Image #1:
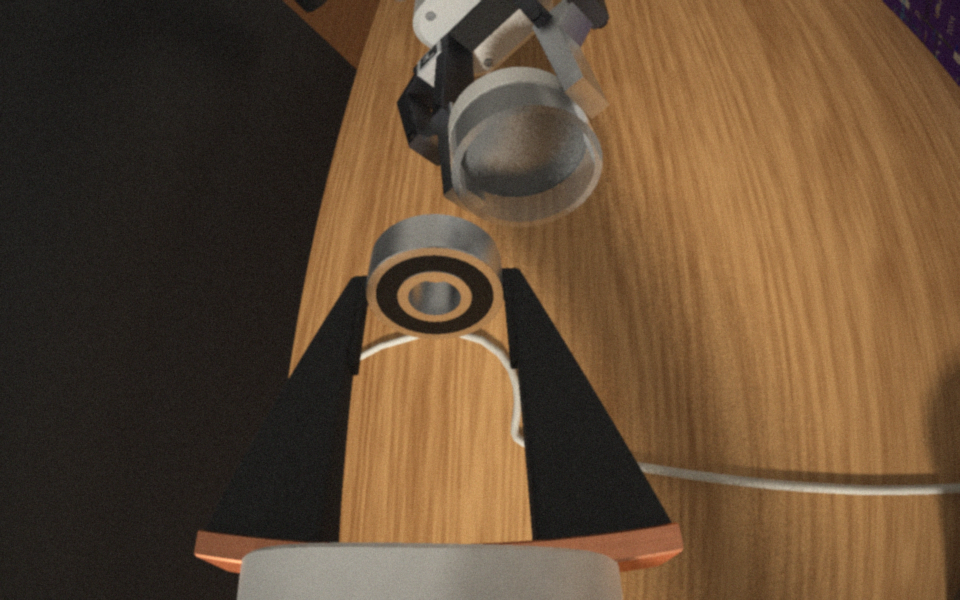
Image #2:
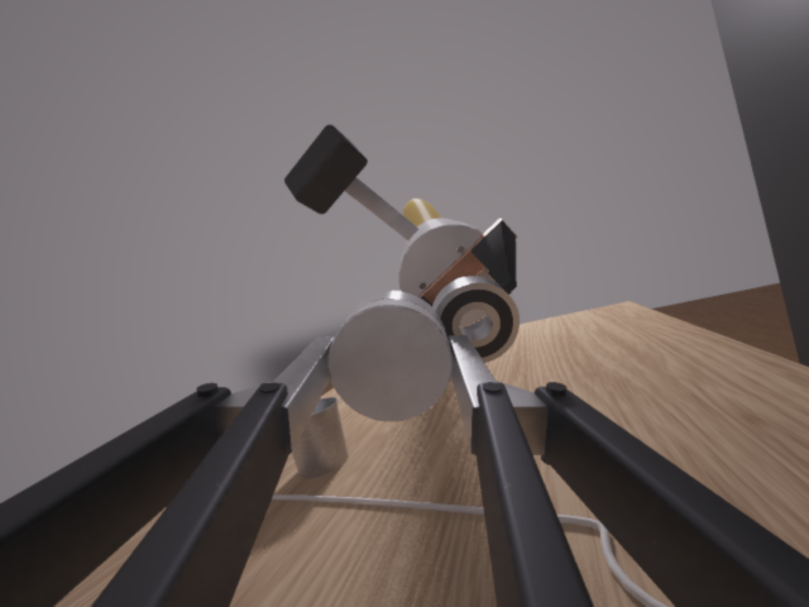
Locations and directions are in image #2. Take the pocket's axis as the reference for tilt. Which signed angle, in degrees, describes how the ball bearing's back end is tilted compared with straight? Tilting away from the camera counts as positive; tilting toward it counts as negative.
-4°
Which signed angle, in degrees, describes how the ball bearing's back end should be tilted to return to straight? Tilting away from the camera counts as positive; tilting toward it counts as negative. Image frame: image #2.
+4°
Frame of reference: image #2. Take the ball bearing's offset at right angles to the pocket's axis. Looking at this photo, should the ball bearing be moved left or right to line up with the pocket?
It should be moved left.
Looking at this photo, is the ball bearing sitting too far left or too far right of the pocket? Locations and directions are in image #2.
It's sitting too far right.
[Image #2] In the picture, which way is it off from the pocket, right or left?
right
